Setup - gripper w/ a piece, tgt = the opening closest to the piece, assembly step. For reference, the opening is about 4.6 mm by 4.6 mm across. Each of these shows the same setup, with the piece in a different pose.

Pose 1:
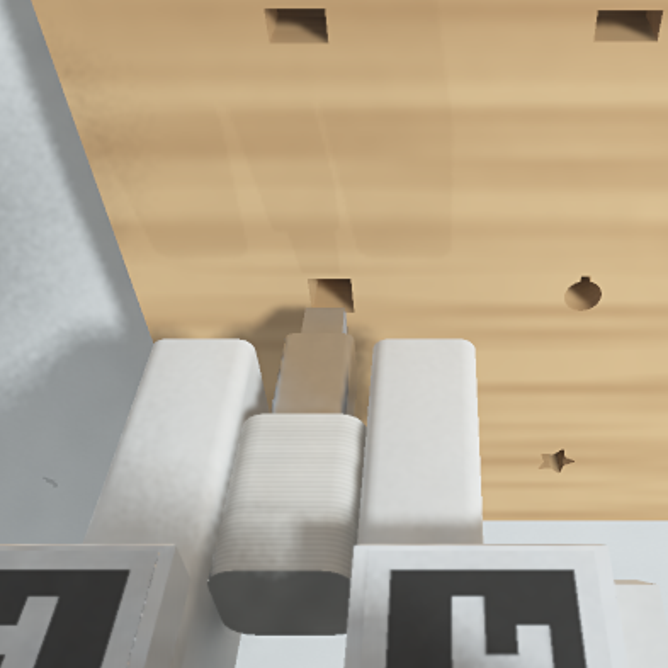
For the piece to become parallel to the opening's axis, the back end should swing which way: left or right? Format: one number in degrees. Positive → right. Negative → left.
0.0
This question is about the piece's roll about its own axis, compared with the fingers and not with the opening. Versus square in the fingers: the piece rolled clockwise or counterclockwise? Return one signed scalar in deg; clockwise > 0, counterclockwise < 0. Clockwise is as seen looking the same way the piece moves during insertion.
0.0
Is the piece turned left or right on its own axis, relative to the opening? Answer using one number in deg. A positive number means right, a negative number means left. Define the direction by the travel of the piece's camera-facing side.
0.0
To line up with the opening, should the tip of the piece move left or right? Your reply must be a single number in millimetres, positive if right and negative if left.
0.0
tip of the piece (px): (327, 322)
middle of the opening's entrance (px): (331, 296)
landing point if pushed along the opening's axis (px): (331, 296)

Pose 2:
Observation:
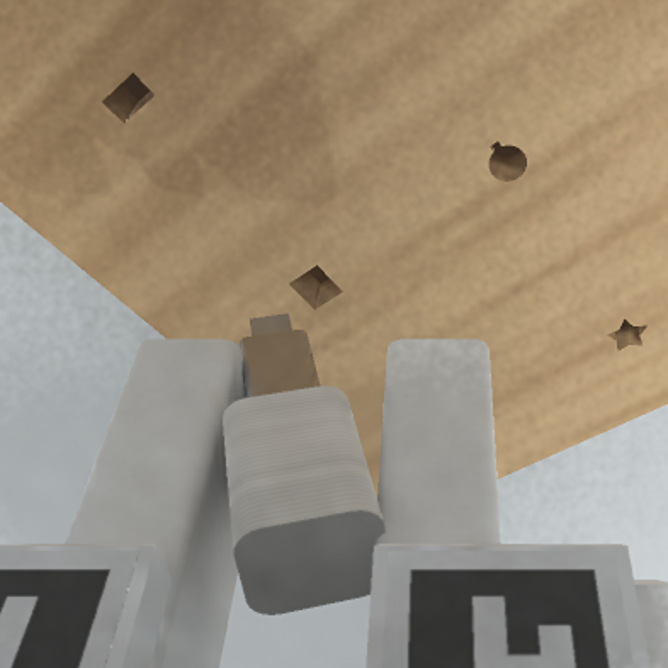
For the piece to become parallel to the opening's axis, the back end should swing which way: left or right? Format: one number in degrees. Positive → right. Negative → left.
-13.4
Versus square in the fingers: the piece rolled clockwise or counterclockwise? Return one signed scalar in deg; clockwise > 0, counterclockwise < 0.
-0.6
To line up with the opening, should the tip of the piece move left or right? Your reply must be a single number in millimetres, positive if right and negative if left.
3.5
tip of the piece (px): (271, 331)
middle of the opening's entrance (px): (315, 288)
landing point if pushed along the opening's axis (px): (291, 263)
